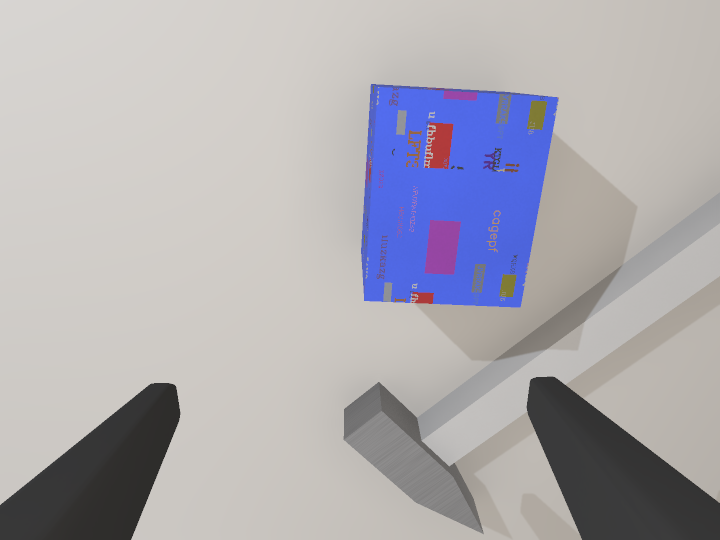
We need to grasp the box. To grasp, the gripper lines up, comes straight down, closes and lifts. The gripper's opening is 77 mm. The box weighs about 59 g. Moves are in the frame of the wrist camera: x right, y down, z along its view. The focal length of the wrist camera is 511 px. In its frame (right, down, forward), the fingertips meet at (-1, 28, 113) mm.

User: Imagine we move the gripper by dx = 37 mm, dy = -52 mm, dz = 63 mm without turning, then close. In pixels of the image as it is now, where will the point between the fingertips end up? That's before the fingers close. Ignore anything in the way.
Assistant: (462, 199)

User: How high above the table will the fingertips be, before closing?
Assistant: 54 mm

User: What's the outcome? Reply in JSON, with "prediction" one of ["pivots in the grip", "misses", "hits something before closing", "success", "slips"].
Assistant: {"prediction": "success"}

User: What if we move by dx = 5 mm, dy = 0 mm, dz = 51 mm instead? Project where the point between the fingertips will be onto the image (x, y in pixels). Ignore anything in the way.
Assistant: (372, 357)

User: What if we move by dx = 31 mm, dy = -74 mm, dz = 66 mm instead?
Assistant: (443, 137)

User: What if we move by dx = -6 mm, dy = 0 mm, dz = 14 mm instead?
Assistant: (331, 382)

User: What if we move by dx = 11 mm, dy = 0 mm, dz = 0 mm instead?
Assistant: (404, 397)

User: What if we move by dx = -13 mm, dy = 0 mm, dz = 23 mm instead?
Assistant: (307, 375)

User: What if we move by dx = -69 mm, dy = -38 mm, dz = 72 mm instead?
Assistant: (166, 241)

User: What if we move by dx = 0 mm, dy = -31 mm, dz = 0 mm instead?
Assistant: (354, 255)

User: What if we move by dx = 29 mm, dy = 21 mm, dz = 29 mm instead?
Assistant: (458, 447)
